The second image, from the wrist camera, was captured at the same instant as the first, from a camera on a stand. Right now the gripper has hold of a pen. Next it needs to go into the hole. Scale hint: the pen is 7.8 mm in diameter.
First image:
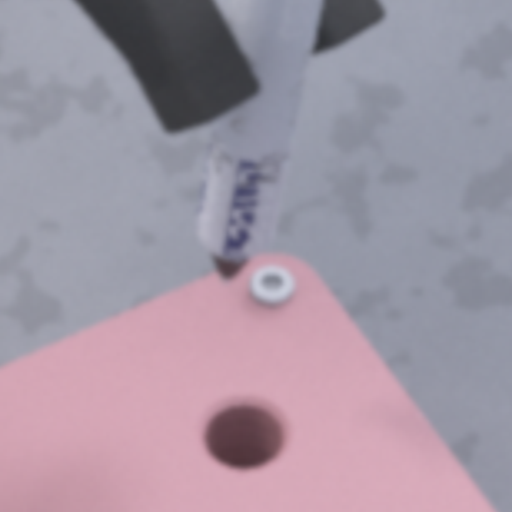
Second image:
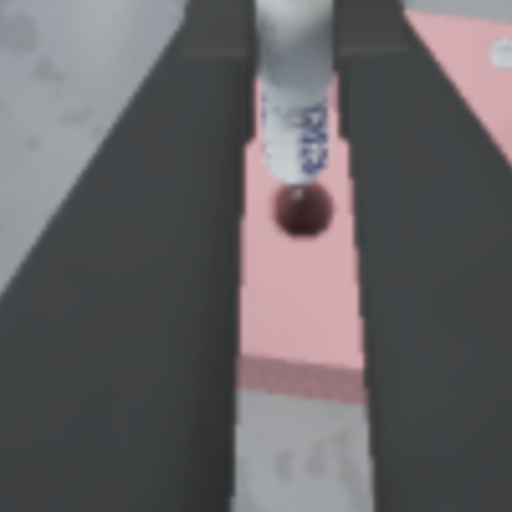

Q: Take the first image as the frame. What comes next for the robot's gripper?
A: Tilt the pen's upper end 6 deg to the left and 7 deg away from the viewer, pivoting on its bottom. Move the pen 2 mm to the right and 4 mm toward the viewer. Then guide it straight in.
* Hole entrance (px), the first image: (243, 432)
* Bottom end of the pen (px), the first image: (225, 283)
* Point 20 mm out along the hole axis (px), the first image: (245, 314)
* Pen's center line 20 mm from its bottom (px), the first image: (245, 174)
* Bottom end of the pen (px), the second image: (297, 193)
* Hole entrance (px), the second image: (303, 207)
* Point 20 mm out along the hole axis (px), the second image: (303, 162)
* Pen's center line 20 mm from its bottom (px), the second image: (296, 116)
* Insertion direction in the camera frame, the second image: [0.00, 0.44, 0.90]
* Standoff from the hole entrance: 20 mm
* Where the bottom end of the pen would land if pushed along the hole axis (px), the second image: (299, 237)
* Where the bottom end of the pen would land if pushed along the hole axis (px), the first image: (224, 404)
